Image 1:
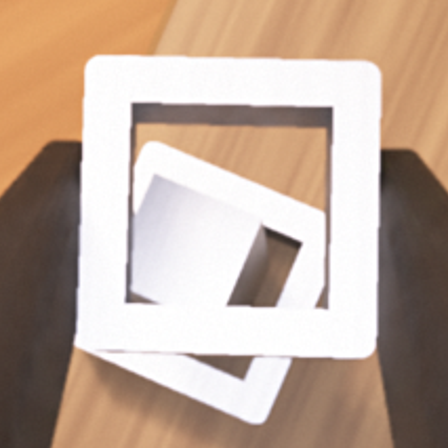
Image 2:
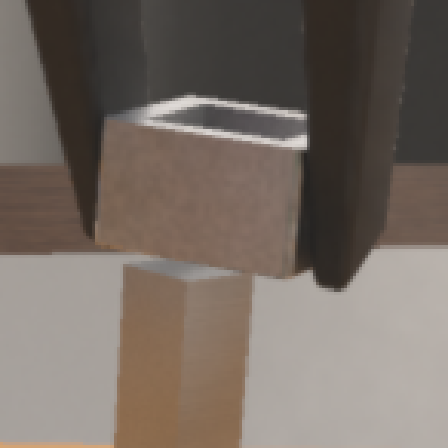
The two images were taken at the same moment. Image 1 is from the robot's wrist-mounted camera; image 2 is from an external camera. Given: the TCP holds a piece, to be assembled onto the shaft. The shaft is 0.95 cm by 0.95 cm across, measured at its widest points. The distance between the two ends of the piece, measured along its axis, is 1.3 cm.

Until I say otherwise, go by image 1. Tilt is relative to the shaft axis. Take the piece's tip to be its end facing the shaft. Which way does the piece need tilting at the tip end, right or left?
Right
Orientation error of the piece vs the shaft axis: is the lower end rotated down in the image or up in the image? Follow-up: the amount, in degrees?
up, 1°
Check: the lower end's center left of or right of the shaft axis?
right
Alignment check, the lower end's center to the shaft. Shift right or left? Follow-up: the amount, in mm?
left, 3.7 mm
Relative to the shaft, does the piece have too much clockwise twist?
No.
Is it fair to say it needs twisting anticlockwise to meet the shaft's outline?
No
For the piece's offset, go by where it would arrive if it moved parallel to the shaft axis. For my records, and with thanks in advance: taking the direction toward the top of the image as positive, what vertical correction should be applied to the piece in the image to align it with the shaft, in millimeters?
-2.0 mm
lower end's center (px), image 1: (228, 220)
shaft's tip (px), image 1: (183, 248)
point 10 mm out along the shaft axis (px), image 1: (176, 236)
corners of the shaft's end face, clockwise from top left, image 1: (153, 171), (262, 217), (214, 326), (106, 279)
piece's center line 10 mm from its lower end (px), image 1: (229, 208)
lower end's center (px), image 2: (230, 245)
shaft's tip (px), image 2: (188, 267)
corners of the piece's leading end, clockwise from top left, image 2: (90, 244), (179, 213), (364, 245), (288, 281)
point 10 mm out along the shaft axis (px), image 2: (194, 170)
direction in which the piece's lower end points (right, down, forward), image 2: [-0.08, 0.94, 0.32]
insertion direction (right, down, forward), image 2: [-0.05, 0.95, 0.30]
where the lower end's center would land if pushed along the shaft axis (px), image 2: (229, 269)
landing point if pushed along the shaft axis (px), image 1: (229, 223)
